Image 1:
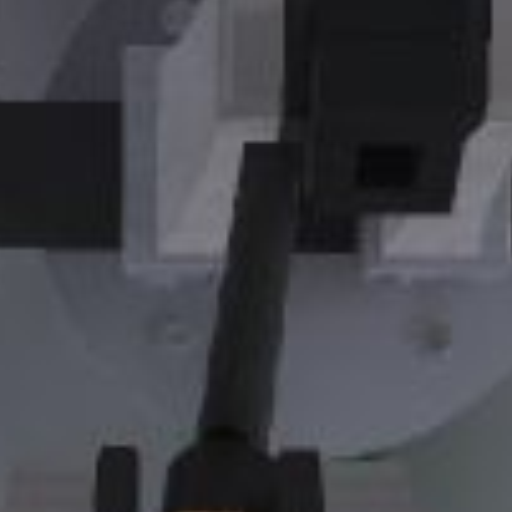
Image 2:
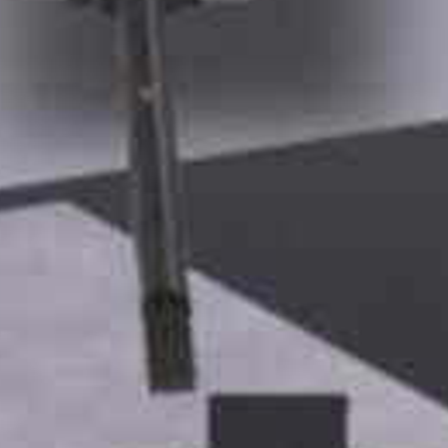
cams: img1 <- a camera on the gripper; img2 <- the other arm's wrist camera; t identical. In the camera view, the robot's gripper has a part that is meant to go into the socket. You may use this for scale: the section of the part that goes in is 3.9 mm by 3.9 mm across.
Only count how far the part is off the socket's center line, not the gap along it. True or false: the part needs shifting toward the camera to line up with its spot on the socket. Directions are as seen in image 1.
False
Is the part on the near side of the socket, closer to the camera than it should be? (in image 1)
Yes
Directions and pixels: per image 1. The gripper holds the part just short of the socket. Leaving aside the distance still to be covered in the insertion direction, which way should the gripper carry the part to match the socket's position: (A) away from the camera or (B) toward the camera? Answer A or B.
A
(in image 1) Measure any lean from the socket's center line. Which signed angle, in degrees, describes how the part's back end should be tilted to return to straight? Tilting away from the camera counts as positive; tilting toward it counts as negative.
+15°
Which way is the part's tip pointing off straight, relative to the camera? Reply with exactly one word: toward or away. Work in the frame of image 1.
away
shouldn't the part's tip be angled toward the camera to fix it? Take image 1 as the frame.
yes
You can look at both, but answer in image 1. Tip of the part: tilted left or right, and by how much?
Right by 4°
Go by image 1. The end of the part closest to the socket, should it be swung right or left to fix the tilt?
It should be swung left.
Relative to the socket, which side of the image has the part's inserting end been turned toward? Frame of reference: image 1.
Right
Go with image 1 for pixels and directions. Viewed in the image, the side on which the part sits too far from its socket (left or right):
Left
